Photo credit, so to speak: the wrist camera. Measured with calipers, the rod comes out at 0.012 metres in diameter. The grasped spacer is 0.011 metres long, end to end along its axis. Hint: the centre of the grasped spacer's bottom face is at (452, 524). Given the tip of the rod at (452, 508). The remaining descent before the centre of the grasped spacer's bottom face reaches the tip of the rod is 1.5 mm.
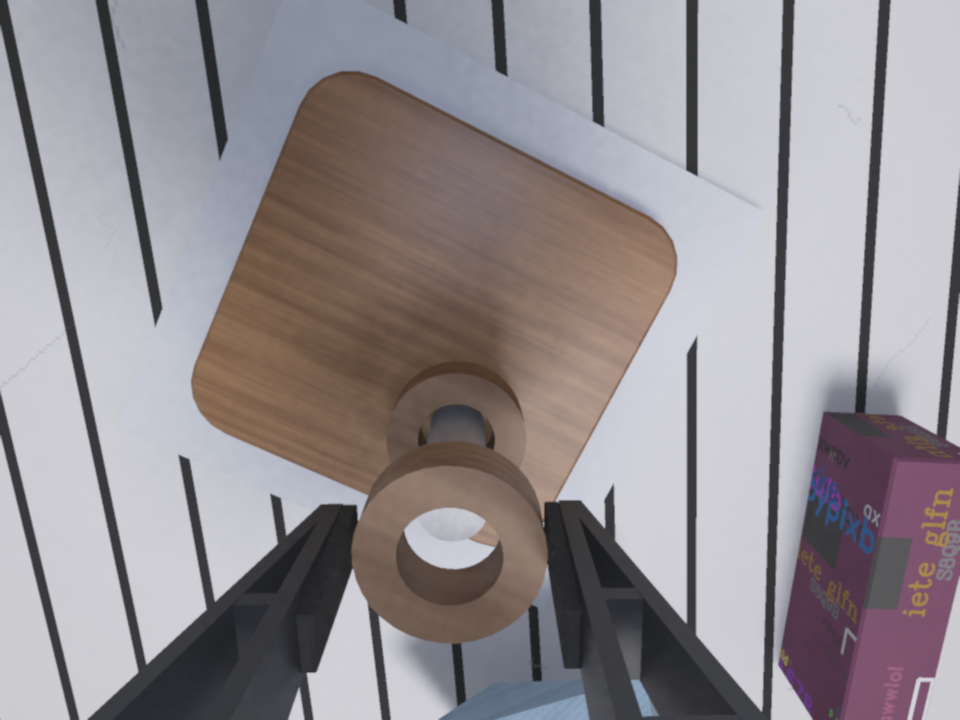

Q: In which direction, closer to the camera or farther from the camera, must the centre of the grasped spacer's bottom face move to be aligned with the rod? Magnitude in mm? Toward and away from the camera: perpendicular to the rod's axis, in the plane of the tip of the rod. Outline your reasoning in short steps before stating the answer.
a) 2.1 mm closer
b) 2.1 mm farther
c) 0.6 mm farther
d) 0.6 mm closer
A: Leading end at (452, 524), rod at (452, 508)
Gap along the axis ≈ 1.5 mm
Pushed straight on, it lands at (453, 520)
Its miss has a component of 11.5 px farther from the camera
Scale that way ≈ 5.55 px/mm
Offset = 11.5 / 5.55 = 2.1 mm
=> a
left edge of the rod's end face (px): (416, 506)
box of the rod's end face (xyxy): [416, 475, 488, 541]
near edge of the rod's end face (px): (454, 475)
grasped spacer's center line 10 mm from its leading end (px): (449, 555)
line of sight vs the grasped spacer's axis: 27 degrees
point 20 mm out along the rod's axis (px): (448, 572)
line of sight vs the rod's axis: 26 degrees
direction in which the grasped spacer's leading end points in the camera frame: [0.00, -0.24, 0.97]
